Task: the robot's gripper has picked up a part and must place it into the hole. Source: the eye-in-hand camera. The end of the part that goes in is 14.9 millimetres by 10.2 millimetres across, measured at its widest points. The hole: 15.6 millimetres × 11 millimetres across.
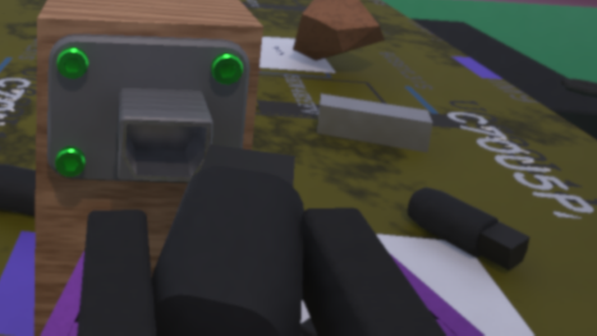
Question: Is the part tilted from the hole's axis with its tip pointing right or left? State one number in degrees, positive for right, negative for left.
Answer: +18

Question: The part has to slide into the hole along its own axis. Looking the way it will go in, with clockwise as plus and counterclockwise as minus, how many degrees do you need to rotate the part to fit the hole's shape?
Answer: +3°

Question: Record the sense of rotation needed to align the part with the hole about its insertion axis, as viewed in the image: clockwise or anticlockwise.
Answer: clockwise

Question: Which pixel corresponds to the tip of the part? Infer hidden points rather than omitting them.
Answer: [250, 175]

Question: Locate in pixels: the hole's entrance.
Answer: [165, 151]

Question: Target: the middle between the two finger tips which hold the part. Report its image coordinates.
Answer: [222, 250]

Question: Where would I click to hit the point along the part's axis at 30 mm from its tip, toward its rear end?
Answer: [227, 288]

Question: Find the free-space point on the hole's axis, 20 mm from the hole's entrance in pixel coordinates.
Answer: [174, 209]

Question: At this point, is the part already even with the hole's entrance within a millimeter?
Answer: no

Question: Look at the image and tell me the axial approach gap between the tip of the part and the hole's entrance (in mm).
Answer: 10.1 mm

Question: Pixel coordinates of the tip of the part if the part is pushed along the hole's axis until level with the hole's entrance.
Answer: [239, 148]

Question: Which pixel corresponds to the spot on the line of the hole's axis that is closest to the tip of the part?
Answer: [169, 177]

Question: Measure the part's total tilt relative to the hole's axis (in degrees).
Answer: 18°
